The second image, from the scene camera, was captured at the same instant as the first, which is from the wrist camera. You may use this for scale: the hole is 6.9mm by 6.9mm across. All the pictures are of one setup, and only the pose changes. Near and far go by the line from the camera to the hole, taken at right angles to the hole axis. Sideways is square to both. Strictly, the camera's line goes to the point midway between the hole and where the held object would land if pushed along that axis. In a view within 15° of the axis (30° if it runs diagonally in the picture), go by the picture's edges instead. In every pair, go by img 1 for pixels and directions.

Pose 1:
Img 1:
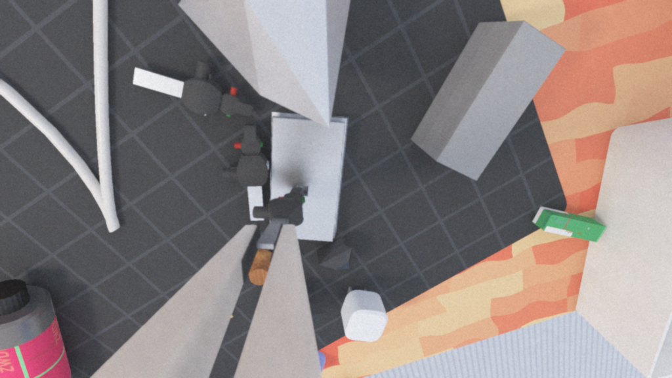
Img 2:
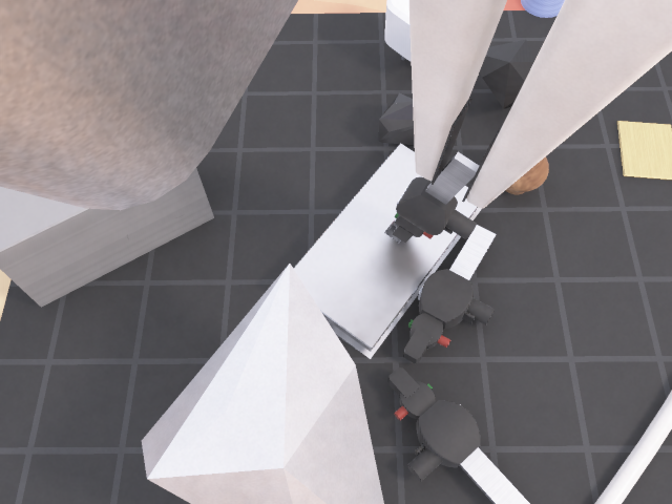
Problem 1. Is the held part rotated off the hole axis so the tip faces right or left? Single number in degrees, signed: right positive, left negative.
10
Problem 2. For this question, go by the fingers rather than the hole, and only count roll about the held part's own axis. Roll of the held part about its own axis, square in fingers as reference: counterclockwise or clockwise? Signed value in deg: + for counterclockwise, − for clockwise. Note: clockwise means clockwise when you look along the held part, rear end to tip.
2
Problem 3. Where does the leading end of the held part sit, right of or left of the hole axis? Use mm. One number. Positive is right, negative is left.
-2.2
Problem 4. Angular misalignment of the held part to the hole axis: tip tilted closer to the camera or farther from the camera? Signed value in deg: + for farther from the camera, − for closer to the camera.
-3
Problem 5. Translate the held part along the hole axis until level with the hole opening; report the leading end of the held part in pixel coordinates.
(299, 190)

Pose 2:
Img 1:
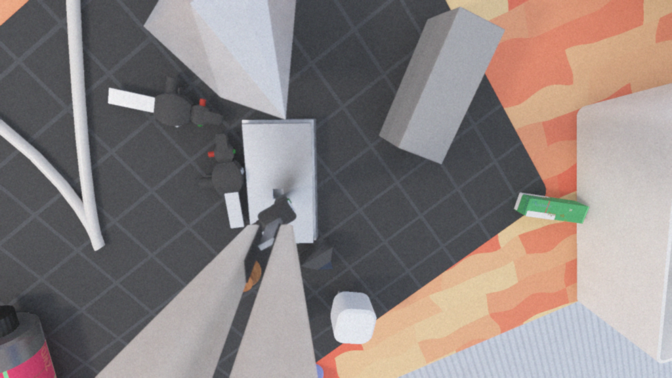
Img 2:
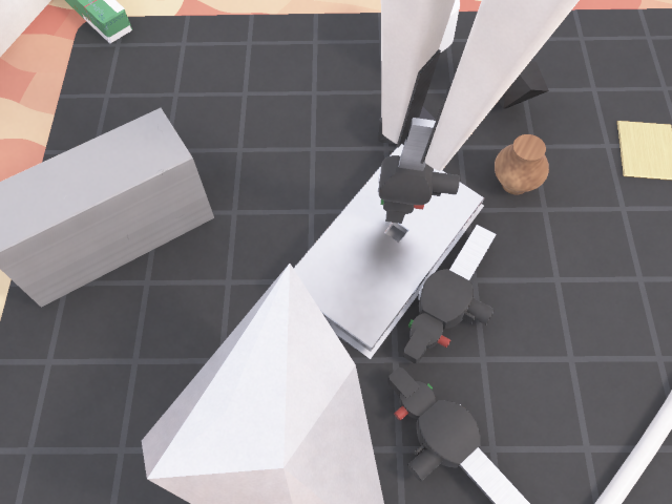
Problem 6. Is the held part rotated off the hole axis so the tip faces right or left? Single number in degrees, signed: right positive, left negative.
0
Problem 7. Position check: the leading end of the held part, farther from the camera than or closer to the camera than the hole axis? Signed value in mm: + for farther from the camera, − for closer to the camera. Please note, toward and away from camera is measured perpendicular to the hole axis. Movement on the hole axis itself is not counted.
0.4
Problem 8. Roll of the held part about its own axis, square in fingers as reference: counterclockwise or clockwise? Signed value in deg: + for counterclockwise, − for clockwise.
30
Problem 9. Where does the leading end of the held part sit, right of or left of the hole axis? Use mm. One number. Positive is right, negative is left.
4.4
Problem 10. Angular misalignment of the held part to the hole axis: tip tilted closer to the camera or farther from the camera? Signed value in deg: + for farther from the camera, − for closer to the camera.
0
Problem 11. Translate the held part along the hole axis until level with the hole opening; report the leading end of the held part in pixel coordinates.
(284, 196)

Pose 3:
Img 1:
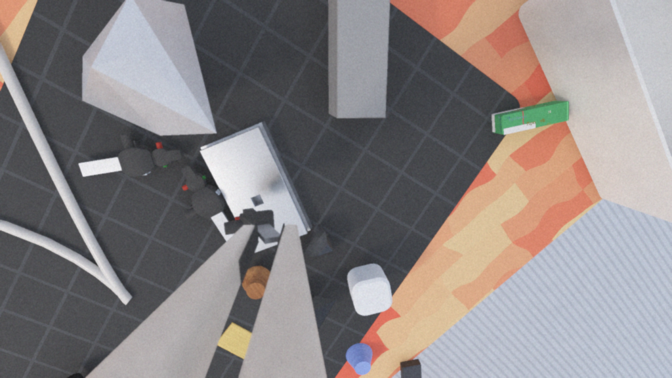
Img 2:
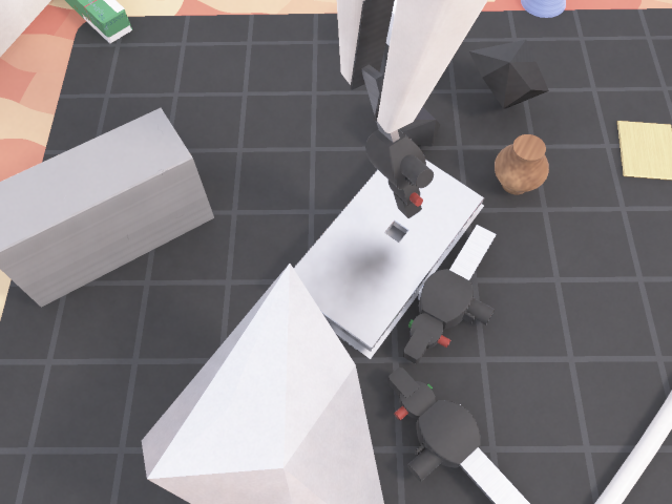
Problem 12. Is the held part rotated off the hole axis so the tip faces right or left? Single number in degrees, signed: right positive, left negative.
-15
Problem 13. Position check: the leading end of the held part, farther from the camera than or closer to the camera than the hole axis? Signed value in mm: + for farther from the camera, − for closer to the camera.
1.9
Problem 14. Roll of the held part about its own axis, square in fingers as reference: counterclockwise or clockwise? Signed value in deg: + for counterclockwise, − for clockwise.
2
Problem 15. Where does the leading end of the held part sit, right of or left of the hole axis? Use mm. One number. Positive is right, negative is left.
-1.6
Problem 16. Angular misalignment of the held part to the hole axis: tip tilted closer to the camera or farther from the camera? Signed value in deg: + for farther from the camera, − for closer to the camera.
20
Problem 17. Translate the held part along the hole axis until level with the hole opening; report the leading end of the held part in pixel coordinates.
(253, 201)

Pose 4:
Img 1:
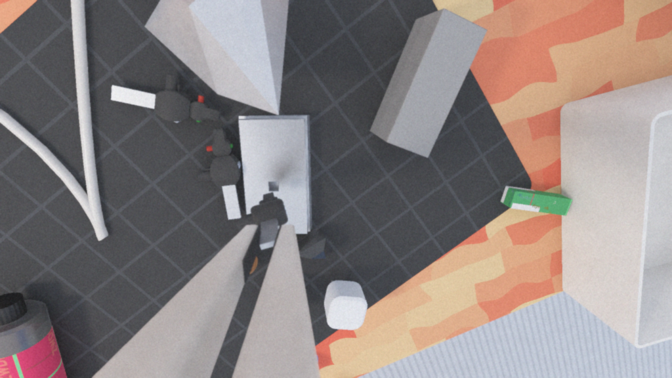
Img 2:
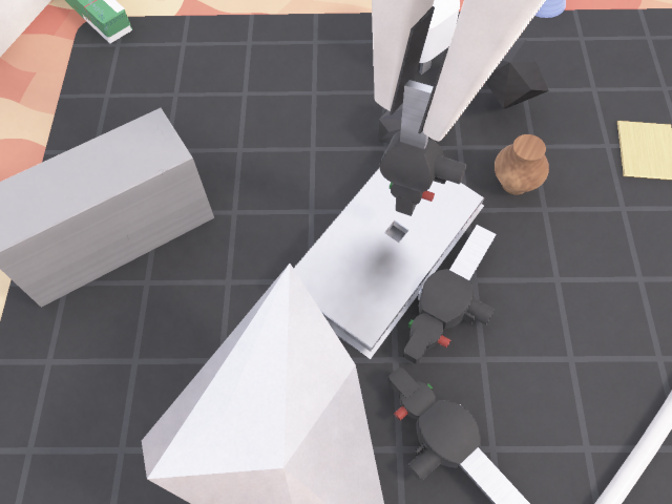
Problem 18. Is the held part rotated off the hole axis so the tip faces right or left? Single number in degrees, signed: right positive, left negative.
-8
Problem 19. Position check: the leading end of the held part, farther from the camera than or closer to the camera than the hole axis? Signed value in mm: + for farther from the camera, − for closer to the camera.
1.2
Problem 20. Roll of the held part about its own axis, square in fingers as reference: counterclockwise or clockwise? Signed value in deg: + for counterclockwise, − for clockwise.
12
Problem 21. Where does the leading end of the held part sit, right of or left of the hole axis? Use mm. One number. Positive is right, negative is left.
0.6
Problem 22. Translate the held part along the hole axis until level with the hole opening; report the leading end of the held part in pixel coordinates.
(273, 188)

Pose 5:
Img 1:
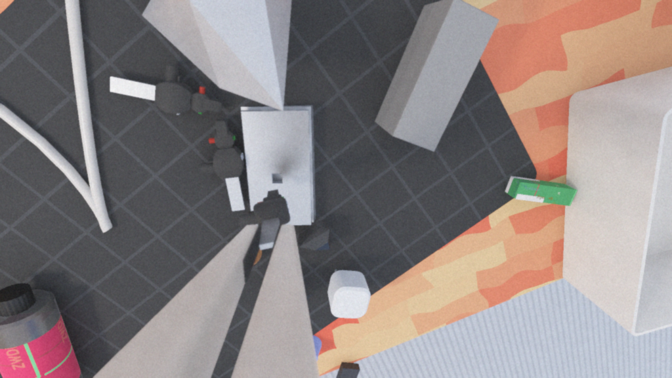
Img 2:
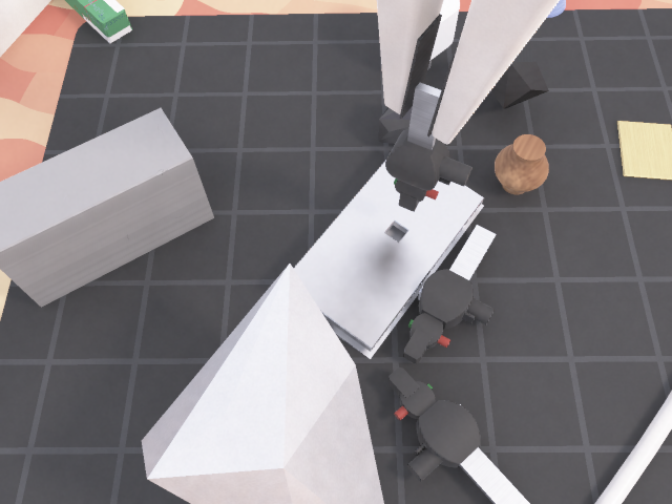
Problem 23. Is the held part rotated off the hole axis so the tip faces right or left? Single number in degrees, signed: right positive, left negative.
-5
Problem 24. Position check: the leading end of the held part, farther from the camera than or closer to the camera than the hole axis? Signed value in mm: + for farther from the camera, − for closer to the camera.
3.7
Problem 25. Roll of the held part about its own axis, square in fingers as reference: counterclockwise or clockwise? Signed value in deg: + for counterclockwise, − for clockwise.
10
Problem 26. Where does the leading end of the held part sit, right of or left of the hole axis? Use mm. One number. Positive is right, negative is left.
1.7
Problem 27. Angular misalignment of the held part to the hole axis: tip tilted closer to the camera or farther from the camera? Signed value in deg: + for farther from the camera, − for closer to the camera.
2
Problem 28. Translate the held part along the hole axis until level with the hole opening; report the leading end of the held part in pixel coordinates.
(277, 183)
